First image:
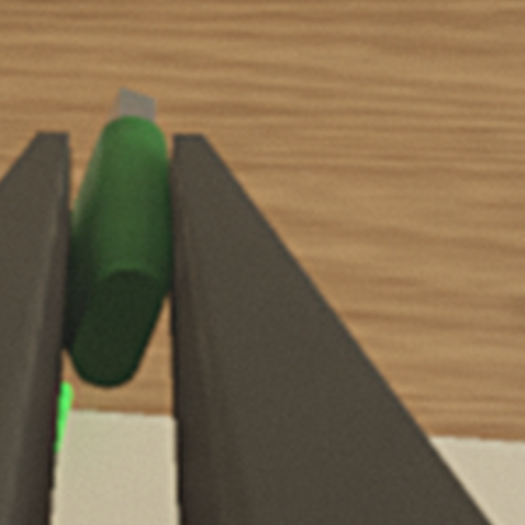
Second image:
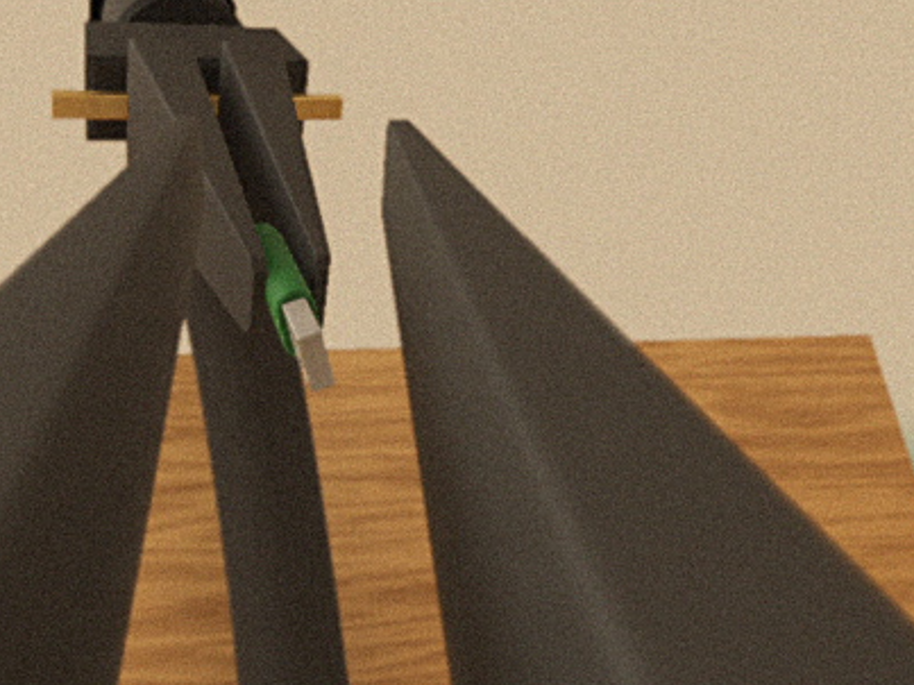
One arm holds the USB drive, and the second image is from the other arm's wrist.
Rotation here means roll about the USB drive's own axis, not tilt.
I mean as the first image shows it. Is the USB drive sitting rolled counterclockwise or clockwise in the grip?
clockwise
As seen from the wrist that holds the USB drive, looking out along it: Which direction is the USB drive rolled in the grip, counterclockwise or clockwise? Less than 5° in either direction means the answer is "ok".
clockwise
